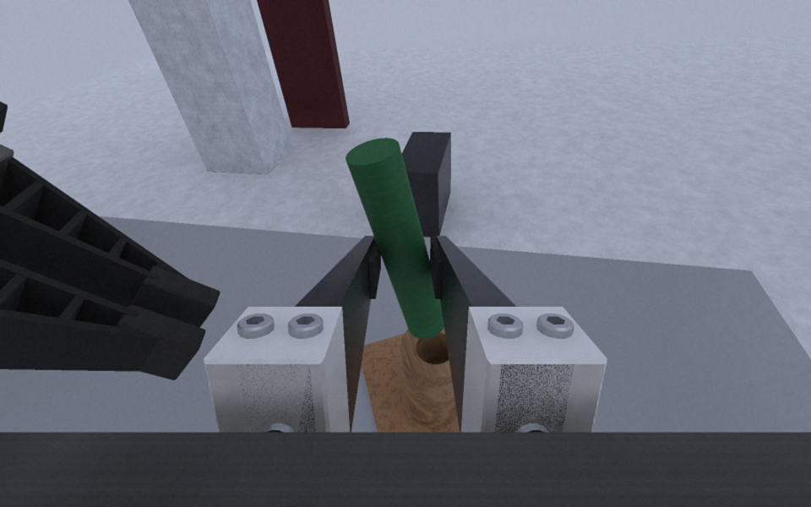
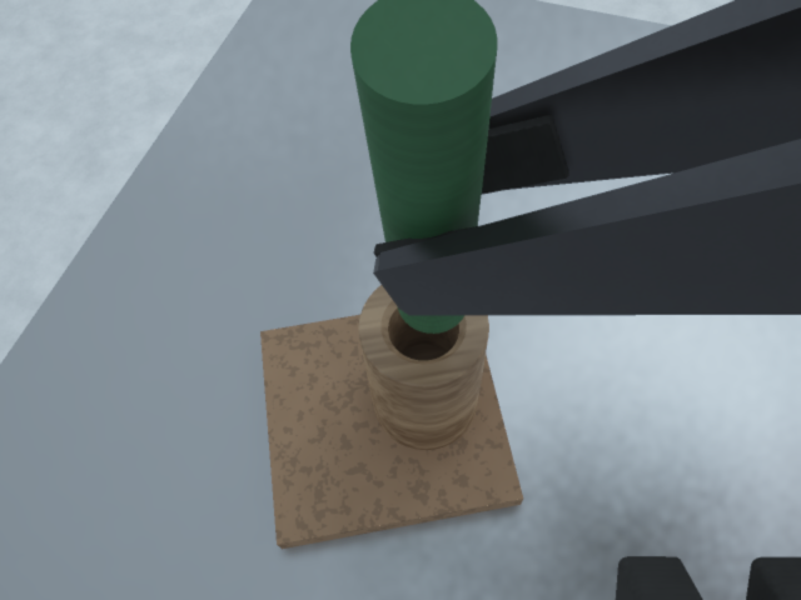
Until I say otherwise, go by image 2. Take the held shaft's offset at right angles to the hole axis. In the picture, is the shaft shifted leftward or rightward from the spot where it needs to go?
It's shifted rightward.

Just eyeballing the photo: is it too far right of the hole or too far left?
It's too far right.

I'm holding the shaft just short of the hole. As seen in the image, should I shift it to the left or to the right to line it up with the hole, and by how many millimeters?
To the left, 3 mm

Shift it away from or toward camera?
Away

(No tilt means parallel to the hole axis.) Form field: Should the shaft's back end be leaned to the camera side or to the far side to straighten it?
The back end should be leaned 9.2° to the far side.

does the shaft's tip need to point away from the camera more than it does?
no

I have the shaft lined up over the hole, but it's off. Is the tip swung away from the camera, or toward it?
Away from the camera.
